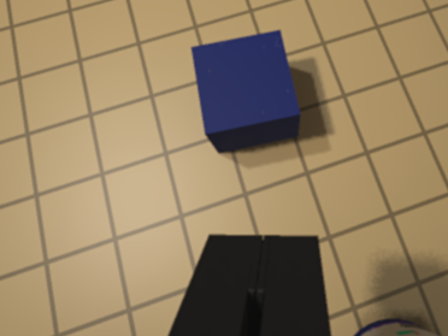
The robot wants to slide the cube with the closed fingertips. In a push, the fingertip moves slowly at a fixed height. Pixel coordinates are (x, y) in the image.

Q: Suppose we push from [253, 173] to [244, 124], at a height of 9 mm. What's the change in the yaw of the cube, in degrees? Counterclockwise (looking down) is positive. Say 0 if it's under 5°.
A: -13
